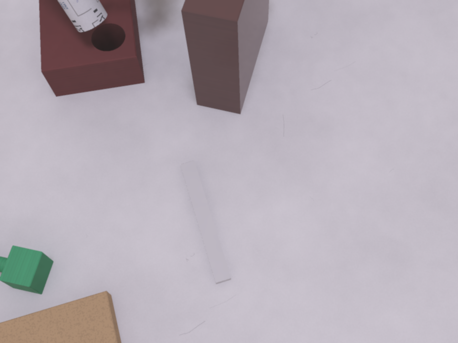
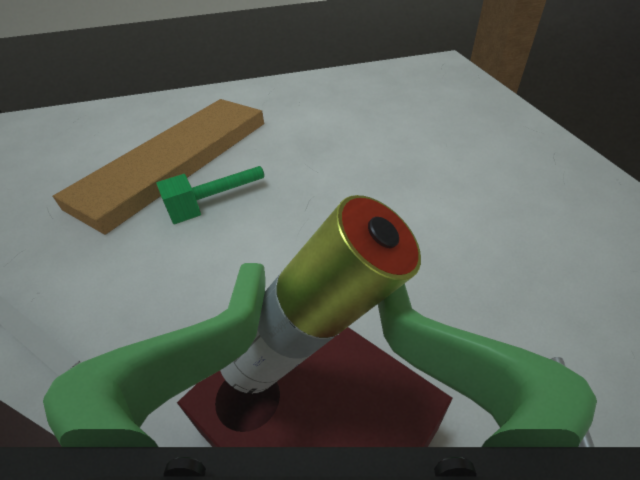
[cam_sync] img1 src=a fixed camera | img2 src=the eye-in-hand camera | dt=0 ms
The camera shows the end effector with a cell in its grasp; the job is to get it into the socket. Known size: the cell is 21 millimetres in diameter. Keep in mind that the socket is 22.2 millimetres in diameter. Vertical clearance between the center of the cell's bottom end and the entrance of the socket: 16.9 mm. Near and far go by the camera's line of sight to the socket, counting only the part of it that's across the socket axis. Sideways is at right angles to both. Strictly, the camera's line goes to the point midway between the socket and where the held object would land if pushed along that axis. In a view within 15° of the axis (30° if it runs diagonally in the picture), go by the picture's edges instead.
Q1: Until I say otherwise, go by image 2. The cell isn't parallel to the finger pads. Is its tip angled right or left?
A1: left

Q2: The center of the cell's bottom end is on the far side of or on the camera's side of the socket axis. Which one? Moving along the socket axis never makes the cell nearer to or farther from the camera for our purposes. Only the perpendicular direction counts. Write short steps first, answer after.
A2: Image 2: tip at [249, 359], socket at [247, 397]
Image 1: tip at [92, 22], socket at [108, 37]
Let g be the gap along the axis, d the offset away from image 2's camera, and s the offset to the right in image 2
s ≈ 5.0 mm
In image 2 it looks 10.0 mm out along the axis: 0.44 g + 0.9 d - 0.04 s = 10.0
In image 1 it looks 11.0 mm out along the axis: 0.64 g - 0.64 d + 0.43 s = 11.0
Solving: g = 16.9 mm, d = 3.1 mm
Answer: far side

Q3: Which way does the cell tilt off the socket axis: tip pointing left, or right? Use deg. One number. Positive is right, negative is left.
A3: -27

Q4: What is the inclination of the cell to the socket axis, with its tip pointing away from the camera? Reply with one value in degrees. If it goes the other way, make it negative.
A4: 20
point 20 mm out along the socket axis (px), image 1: [100, 16]
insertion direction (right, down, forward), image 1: [0.03, 0.41, 0.91]
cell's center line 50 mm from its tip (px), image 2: [330, 282]
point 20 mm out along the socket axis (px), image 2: [235, 370]
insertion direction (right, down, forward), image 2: [0.05, 0.71, 0.71]
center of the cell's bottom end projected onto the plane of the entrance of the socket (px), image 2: [258, 383]
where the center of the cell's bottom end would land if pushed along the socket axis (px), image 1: [99, 39]

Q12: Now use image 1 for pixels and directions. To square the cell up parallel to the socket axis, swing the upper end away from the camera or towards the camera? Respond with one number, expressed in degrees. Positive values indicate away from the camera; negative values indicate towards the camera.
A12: -31

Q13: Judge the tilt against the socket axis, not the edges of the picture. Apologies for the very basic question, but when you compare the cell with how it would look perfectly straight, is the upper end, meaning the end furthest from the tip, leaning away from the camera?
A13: Yes
